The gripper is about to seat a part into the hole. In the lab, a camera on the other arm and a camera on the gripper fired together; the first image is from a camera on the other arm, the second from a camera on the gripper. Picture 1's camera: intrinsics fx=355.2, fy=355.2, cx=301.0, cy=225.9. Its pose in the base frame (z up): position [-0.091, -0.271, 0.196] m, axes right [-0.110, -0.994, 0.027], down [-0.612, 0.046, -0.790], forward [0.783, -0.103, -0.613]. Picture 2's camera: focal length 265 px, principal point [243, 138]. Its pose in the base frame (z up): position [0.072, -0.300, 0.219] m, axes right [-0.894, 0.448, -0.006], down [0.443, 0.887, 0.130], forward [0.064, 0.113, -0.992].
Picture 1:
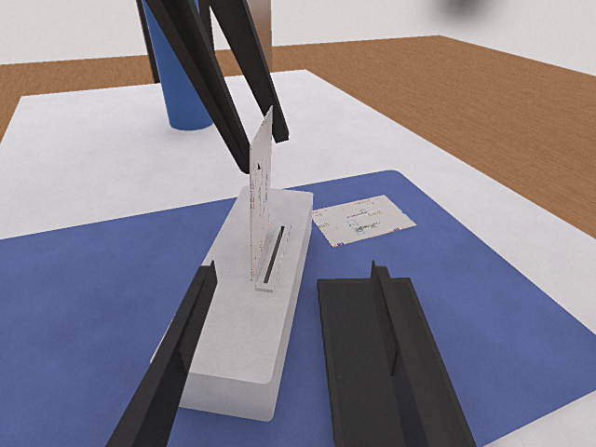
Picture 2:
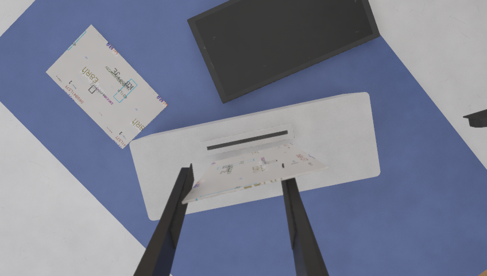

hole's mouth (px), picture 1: [275, 252]
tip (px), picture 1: [260, 251]
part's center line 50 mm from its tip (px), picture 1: [261, 185]
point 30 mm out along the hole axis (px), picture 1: [274, 214]
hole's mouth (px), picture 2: [247, 140]
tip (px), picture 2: [251, 153]
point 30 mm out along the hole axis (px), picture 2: [247, 147]
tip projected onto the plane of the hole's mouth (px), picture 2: [251, 153]
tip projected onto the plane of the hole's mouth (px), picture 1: [260, 251]

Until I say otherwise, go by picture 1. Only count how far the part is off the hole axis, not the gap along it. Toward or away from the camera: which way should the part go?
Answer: Toward the camera

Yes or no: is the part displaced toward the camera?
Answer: No

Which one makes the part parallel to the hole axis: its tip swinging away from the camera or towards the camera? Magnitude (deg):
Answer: towards, 0.6°

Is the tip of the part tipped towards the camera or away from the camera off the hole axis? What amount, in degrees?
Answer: away, 0.6°

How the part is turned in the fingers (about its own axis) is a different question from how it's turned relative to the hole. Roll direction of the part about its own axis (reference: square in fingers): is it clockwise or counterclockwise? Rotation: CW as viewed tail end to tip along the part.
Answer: counterclockwise

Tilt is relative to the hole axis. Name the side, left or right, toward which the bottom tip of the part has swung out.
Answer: left

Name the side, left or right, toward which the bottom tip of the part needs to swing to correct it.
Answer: right

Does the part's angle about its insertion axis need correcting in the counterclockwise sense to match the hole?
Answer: No.

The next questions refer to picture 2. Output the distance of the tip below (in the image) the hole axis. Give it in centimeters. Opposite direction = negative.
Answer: 0.9

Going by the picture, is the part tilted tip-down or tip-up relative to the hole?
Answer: tip-down
